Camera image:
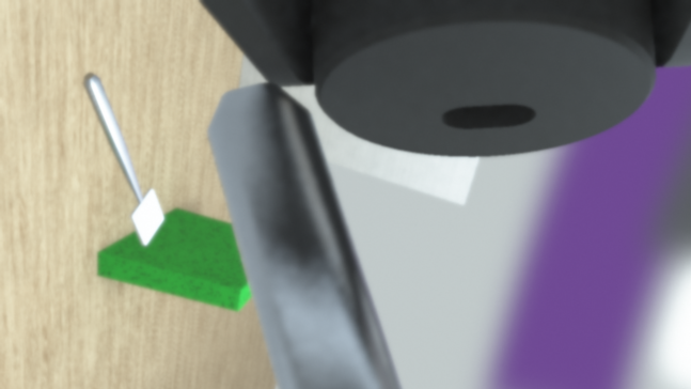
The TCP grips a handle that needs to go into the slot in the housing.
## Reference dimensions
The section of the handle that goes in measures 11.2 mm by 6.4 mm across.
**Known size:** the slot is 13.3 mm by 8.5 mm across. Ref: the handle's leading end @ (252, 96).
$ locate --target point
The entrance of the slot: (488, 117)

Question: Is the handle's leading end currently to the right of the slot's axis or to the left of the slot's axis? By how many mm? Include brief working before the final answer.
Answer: Leading end at (252, 96), slot at (488, 117)
Gap along the axis ≈ 1.2 mm
Pushed straight in, it lands at (252, 86)
Its miss has a component of 232.9 px to the left
Scale that way ≈ 8.15 px/mm
Offset = 232.9 / 8.15 = 28.6 mm
Answer: 28.6 mm left

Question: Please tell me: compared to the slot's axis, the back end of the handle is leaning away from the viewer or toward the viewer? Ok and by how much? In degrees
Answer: 13° toward

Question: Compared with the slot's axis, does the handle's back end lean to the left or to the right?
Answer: Right

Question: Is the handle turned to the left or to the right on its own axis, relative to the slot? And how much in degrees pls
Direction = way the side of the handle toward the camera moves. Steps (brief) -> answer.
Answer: Across its leading end, its midline runs from (222, 104) to (282, 89)
Matched to the slot, that would run from (224, 106) to (280, 87)
So it's rolled about 8° to the right
Answer: 8° right

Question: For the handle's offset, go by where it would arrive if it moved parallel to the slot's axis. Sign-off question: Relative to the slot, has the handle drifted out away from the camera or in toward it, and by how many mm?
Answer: In toward the camera, 7.5 mm

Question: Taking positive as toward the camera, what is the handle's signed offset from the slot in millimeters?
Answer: +7.5 mm
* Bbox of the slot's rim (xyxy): [440, 104, 535, 129]
